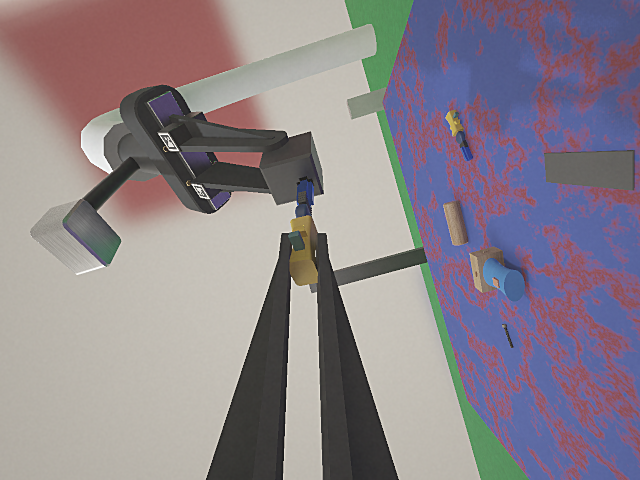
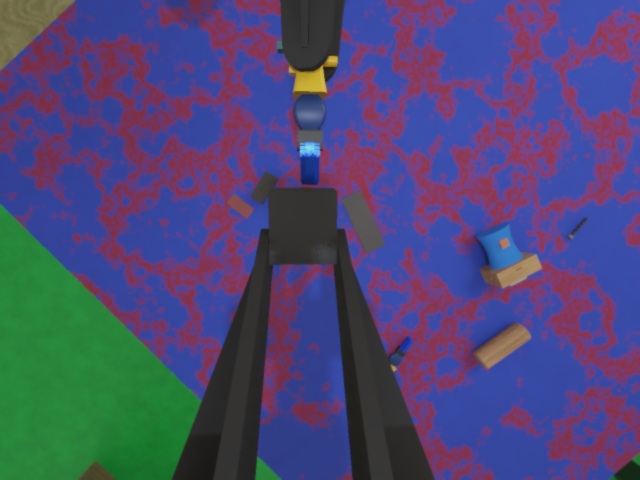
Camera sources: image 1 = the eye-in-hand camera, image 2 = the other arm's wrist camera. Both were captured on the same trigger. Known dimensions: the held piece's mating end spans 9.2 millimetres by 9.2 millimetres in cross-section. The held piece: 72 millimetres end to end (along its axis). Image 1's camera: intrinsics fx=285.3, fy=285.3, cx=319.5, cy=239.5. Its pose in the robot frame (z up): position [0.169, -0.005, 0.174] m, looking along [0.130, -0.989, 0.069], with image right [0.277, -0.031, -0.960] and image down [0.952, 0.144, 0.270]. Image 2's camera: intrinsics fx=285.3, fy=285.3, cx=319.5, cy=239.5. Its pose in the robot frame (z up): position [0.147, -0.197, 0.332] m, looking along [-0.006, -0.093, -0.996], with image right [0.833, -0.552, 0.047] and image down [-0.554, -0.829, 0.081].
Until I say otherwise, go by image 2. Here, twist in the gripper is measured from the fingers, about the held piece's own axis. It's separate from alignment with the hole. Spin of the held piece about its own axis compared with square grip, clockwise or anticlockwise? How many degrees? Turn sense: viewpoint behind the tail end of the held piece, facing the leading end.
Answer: 17° anticlockwise
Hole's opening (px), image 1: x=305, y=184
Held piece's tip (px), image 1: x=305, y=185
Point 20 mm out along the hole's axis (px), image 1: x=305, y=202
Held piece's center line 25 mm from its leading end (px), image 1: x=305, y=209
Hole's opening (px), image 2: x=309, y=187
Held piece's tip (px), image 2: x=309, y=184
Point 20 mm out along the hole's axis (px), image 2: x=309, y=146
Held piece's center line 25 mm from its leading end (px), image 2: x=309, y=132
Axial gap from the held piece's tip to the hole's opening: 1.5 mm
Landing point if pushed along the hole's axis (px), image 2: x=309, y=187
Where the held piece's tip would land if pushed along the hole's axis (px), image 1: x=305, y=184
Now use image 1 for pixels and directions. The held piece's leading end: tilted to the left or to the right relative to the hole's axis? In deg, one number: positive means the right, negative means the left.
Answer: 0
